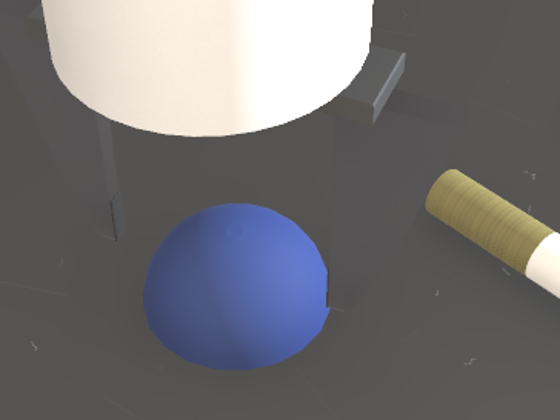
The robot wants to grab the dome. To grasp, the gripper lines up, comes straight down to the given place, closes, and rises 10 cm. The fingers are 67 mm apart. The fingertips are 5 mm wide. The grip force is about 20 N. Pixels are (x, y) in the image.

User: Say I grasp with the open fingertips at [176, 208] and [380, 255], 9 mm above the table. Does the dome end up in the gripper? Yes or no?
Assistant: No
